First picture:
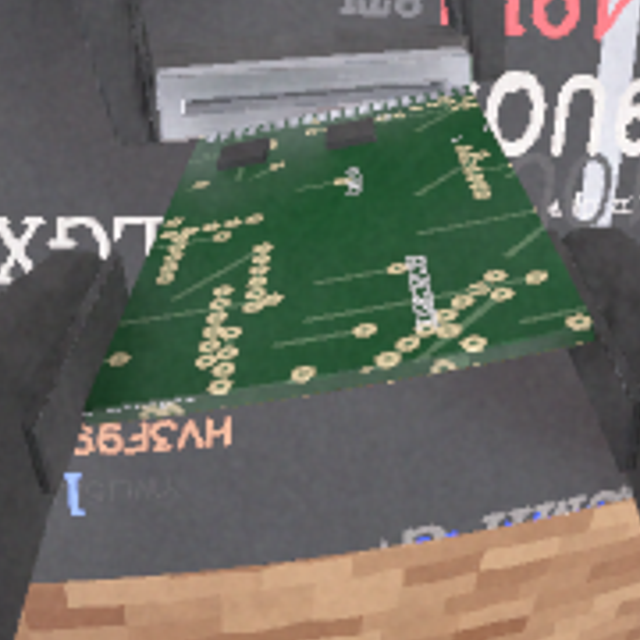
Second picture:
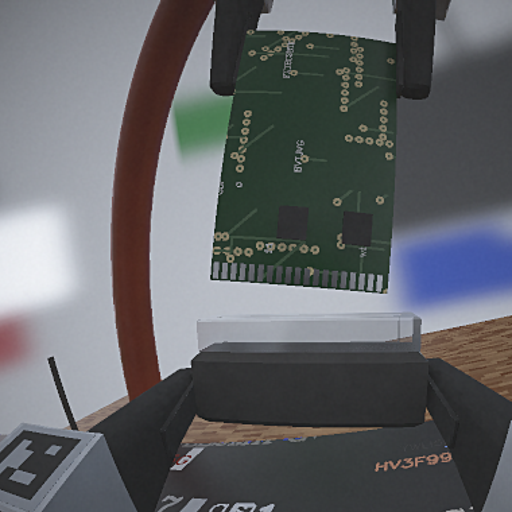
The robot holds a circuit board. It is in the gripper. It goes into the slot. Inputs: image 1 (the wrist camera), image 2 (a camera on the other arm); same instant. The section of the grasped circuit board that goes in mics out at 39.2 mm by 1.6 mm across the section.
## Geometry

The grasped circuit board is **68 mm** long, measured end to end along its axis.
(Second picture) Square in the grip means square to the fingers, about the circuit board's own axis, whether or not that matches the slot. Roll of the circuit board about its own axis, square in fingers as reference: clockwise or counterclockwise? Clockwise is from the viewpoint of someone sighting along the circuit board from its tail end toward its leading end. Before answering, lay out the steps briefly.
Across its leading end, its midline runs from (211, 280) to (385, 294)
Square in the fingers, that would run from (215, 280) to (388, 294)
So it's rolled about 8° counterclockwise
=> counterclockwise
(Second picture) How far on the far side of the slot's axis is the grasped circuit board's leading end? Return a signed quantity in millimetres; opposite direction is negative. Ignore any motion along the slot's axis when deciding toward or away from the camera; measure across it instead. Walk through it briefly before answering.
The second picture: leading end at (298, 286), slot at (306, 315)
The first picture: leading end at (334, 115), slot at (317, 98)
Let g be the gap along the axis, d the offset away from the second picture's camera, and s the offset to the right in the second picture
s ≈ -1.6 mm
In the second picture it looks 6.5 mm out along the axis: 0.99 g + 0.12 d = 6.5
In the first picture it looks 3.2 mm out along the axis: 0.23 g + 0.96 d - 0.14 s = 3.2
Solving: g = 6.4 mm, d = 1.6 mm
=> 1.6
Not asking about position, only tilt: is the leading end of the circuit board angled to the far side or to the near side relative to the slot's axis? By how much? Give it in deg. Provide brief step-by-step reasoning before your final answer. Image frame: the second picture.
If it were straight, the circuit board would be seen about 88° from end-on
It's seen about 90° from end-on
Its tail end leans 90 - 88 = 2° to the far side, so its leading end points to the near side
=> near side, 2°
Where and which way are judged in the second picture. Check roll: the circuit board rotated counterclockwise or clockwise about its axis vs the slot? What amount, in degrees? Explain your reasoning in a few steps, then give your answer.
Across its leading end, its midline runs from (211, 280) to (385, 294)
Matched to the slot, that would run from (215, 280) to (388, 294)
So it's rolled about 8° counterclockwise
=> counterclockwise, 8°
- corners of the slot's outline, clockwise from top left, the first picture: (183, 101), (447, 82), (447, 94), (185, 114)
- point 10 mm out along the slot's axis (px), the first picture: (323, 113)
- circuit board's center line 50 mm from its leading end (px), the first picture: (333, 274)
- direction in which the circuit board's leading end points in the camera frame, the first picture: [-0.02, -0.32, 0.95]
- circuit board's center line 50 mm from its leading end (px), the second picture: (316, 84)
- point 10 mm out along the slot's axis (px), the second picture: (305, 269)
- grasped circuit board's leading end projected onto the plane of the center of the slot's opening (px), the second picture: (299, 315)
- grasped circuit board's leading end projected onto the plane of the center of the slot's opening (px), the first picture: (329, 105)
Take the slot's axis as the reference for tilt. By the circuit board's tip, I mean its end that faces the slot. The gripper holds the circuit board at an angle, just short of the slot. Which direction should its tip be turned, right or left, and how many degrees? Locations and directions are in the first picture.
Left, 6 degrees
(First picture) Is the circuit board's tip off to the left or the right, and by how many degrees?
The right, 6°
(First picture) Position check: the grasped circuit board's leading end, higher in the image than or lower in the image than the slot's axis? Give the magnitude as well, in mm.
lower, 1.2 mm
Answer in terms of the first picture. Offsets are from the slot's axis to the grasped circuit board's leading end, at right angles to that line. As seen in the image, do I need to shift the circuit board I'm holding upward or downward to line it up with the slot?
upward
